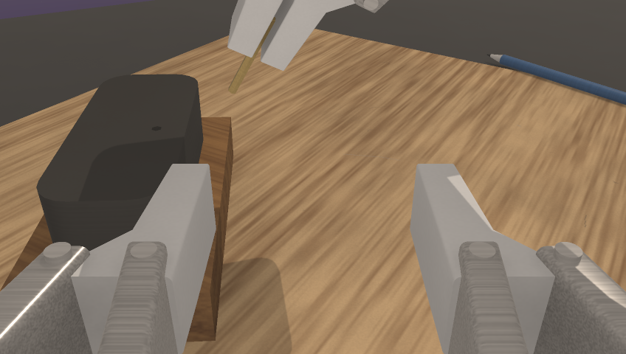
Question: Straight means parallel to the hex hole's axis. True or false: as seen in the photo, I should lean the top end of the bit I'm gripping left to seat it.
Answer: True
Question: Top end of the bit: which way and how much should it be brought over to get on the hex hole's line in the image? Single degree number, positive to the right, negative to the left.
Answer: -23°
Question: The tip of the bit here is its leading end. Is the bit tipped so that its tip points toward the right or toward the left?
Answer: Its tip points toward the left.
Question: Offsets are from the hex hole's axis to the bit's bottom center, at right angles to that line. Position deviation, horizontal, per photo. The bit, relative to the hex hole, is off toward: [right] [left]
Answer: Right
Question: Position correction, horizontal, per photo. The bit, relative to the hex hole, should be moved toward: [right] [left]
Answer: Left
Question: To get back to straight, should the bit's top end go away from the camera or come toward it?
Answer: Away
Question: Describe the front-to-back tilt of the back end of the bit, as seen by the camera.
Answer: Leaning toward the camera
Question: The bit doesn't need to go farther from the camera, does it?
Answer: No, it doesn't.
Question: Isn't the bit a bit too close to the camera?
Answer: No
